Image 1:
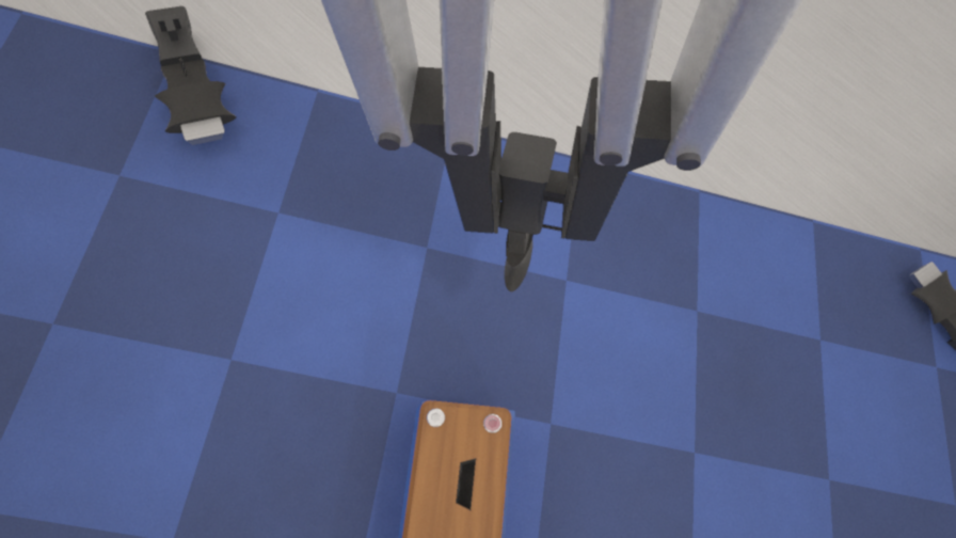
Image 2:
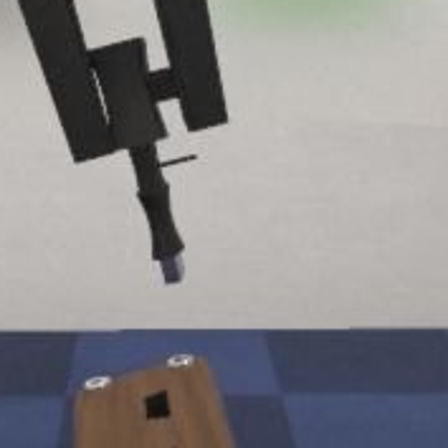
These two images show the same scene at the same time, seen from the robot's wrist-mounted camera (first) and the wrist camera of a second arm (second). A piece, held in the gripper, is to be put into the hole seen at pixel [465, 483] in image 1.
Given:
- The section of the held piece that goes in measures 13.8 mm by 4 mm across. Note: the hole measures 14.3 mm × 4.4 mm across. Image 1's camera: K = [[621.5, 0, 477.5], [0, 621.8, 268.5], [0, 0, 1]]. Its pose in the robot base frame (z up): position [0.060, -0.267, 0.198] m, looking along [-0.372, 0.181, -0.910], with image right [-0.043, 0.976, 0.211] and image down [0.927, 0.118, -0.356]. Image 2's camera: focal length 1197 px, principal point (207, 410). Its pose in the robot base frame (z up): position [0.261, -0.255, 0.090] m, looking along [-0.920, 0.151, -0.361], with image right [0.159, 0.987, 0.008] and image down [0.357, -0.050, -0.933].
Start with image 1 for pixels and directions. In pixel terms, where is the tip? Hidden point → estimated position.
(517, 268)

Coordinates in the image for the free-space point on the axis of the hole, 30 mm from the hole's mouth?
(458, 474)

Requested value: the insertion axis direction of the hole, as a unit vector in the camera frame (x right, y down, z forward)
[0.04, 0.39, 0.92]

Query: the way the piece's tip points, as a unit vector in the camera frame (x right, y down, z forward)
[0.01, 0.50, 0.87]

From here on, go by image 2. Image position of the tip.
(175, 279)

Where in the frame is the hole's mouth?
(156, 405)

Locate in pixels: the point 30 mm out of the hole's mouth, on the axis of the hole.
(113, 256)

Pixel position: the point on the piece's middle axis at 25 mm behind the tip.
(149, 177)

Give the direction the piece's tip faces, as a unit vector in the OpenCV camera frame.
[0.24, 0.94, 0.25]

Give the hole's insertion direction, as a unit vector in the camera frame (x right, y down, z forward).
[0.24, 0.90, 0.37]

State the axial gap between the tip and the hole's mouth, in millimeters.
4

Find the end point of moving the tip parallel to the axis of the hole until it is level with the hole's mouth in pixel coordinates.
(179, 295)

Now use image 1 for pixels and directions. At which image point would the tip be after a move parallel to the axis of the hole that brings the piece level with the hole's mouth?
(517, 273)

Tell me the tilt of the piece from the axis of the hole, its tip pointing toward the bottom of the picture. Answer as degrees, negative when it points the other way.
+7

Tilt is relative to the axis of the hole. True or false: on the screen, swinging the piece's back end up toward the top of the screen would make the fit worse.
True

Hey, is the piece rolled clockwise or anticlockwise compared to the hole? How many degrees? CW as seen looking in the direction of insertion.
7° clockwise

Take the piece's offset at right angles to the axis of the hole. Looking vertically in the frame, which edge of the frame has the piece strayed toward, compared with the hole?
The top edge

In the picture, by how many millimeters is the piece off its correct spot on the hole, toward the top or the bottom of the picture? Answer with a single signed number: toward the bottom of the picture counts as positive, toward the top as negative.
-67 mm

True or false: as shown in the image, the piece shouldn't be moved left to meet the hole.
False

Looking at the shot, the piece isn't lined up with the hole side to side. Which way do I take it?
Left

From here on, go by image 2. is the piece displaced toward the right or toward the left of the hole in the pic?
toward the right

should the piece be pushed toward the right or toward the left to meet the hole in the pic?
toward the left
